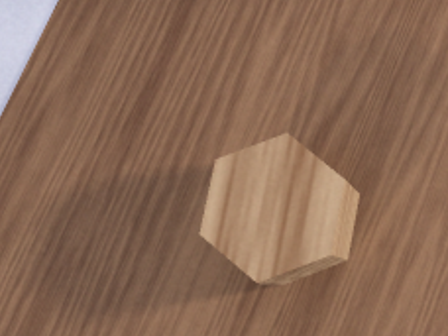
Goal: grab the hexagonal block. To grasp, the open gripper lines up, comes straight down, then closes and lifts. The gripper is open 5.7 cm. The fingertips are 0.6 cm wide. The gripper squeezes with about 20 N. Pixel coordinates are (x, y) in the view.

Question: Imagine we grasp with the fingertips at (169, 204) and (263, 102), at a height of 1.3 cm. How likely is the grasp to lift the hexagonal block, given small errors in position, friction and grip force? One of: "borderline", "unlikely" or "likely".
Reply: unlikely
